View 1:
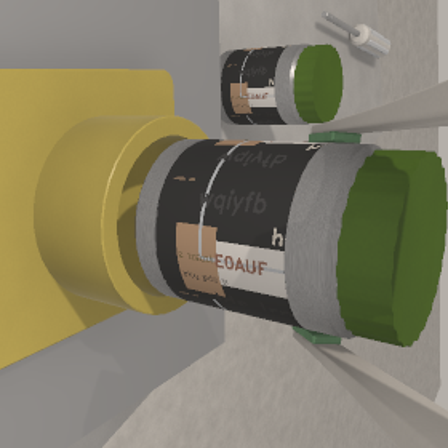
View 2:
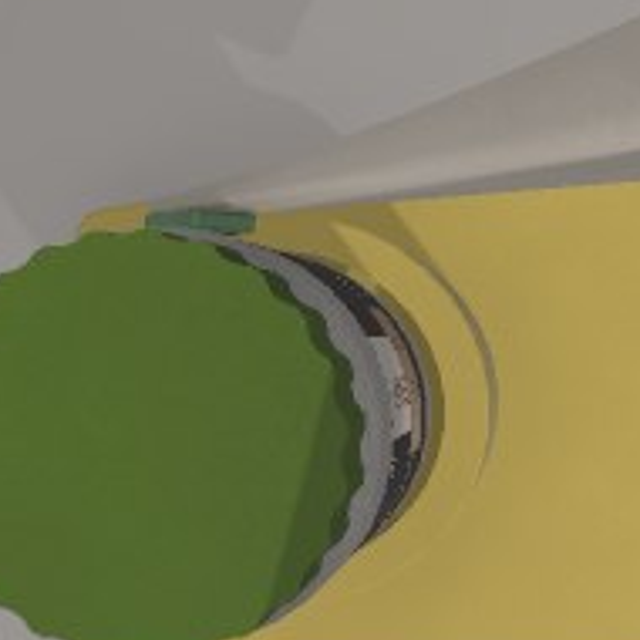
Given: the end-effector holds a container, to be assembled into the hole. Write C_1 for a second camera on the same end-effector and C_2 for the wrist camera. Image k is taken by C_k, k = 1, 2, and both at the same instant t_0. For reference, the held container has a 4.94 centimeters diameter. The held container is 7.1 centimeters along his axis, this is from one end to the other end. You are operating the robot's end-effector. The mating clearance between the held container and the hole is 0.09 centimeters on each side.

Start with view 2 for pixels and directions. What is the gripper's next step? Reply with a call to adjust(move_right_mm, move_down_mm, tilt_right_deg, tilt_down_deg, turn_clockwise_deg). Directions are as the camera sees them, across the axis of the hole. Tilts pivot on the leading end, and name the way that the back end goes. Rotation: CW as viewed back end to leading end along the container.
adjust(0.4, 0.0, 0, 0, 0)
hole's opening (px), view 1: (172, 216)
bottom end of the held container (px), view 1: (183, 218)
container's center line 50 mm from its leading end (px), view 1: (336, 238)
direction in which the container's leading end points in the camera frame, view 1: [-0.79, -0.11, 0.60]
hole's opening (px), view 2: (269, 410)
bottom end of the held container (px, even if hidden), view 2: (261, 411)
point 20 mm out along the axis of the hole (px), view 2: (240, 417)
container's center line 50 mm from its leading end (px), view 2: (173, 433)
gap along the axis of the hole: 3.8 mm
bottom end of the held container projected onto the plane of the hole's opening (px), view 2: (267, 410)
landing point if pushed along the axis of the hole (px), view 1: (173, 216)

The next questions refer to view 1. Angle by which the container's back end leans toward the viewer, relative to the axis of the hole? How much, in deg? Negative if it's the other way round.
0
